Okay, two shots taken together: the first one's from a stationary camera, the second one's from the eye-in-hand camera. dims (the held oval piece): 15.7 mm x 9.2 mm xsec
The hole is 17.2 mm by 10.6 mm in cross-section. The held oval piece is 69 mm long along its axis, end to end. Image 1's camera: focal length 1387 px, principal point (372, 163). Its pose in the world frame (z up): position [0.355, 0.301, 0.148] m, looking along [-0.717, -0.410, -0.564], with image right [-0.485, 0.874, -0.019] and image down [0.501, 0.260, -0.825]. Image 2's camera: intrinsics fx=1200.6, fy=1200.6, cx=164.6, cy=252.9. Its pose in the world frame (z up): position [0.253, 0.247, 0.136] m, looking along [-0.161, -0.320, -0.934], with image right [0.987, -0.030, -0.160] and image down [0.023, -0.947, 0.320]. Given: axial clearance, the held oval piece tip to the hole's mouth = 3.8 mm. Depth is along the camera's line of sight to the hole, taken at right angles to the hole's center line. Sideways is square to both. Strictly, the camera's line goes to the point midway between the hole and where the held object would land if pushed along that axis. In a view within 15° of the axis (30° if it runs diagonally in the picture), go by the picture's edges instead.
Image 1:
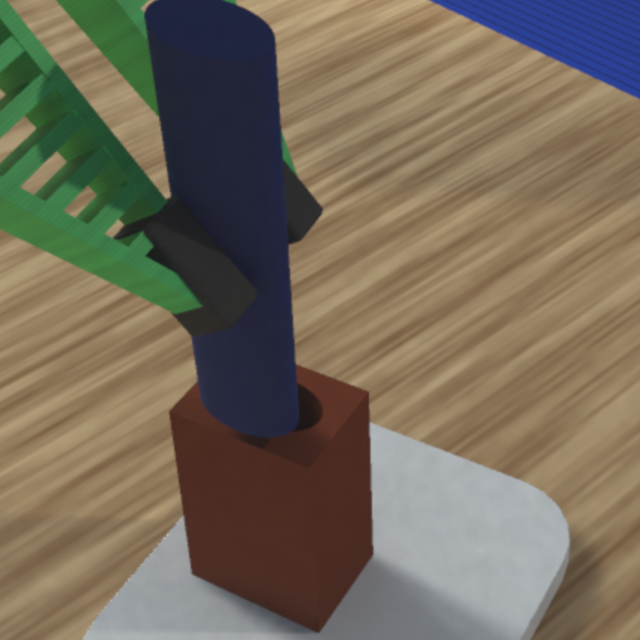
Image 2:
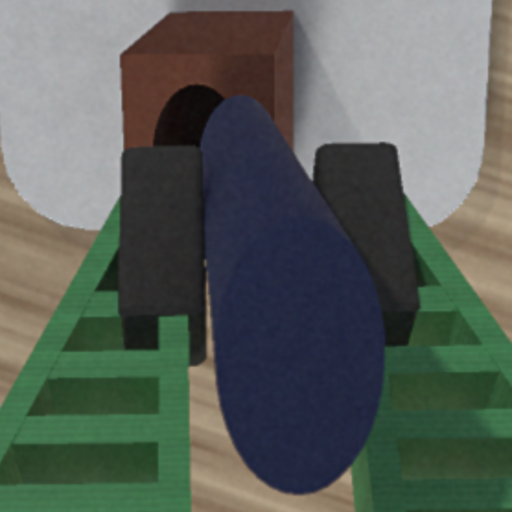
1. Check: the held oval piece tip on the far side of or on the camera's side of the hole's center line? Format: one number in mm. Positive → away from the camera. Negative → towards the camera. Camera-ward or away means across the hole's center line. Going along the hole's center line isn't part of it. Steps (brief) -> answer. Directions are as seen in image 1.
Image 1: tip at (249, 404), hole at (269, 401)
Image 2: tip at (240, 167), hole at (198, 158)
Let g be the gap along the axis, d the offset away from image 1's camera, and s the offset to the right in image 1
s ≈ -3.0 mm
In image 1 it looks -0.2 mm out along the axis: 0.72 g + 0.69 d + 0.01 s = -0.2
In image 2 it looks -1.4 mm out along the axis: 0.28 g + 0.87 d - 0.4 s = -1.4
Solving: g = 3.8 mm, d = -4.2 mm
So: -4.2
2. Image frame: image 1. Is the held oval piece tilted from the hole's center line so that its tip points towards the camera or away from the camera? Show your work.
If it were straight, the held oval piece would be seen about 46° from end-on
It's seen about 36° from end-on
Its back end leans 46 - 36 = 10° towards the camera, so its tip points away from the camera
So: away
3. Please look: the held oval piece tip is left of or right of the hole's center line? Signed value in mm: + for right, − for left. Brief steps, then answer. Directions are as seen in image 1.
Tip at (249, 404), hole at (269, 401)
Gap along the axis ≈ 3.8 mm
Pushed straight in, it lands at (250, 424)
Its miss has a component of 20.7 px left
Scale that way ≈ 6.92 px/mm
Offset = 20.7 / 6.92 = 3.0 mm
So: -3.0
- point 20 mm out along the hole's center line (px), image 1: (260, 295)
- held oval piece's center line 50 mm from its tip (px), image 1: (222, 152)
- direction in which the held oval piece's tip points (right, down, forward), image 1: [0.00, 0.71, 0.70]
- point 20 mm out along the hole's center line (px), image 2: (171, 209)
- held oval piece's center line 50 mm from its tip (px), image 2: (273, 275)
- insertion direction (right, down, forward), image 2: [0.16, -0.32, 0.93]
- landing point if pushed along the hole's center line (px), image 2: (243, 158)
